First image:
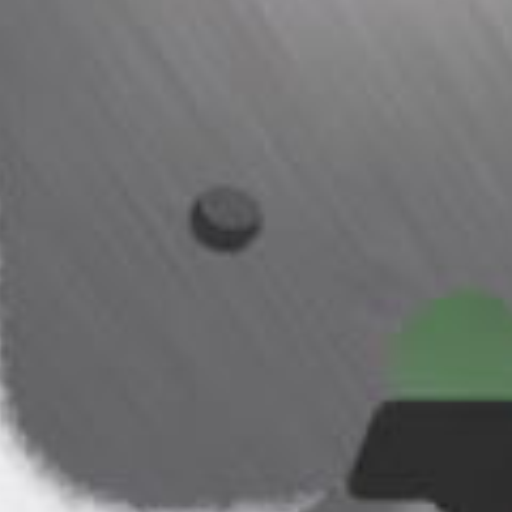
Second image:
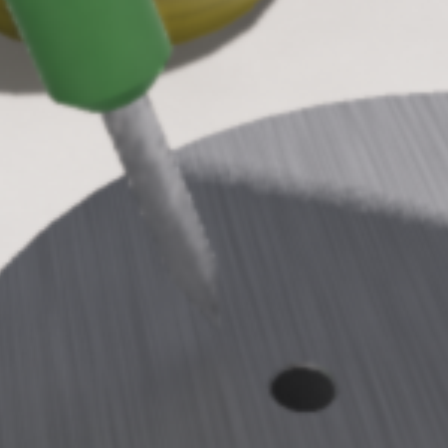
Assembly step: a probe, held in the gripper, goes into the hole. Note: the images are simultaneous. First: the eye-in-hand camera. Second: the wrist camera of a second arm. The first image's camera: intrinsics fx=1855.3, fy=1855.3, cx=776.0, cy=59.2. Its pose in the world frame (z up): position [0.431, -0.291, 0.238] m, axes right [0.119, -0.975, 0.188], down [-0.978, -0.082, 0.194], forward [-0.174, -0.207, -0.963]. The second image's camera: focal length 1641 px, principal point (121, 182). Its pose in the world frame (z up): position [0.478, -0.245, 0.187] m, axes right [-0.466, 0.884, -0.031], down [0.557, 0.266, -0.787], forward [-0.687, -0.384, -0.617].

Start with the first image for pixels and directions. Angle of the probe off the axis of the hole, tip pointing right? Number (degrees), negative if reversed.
-21
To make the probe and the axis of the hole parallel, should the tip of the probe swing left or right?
Right
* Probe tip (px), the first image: (334, 258)
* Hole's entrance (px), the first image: (224, 222)
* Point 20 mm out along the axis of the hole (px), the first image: (196, 301)
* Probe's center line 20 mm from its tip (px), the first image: (426, 336)
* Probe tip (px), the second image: (217, 326)
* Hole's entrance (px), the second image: (303, 387)
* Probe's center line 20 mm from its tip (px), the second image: (135, 131)
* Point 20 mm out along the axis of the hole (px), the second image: (313, 199)
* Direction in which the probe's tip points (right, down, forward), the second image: [0.36, 0.82, 0.45]
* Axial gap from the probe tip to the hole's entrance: 2 mm
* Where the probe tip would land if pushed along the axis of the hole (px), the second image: (217, 340)
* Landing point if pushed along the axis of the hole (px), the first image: (335, 252)
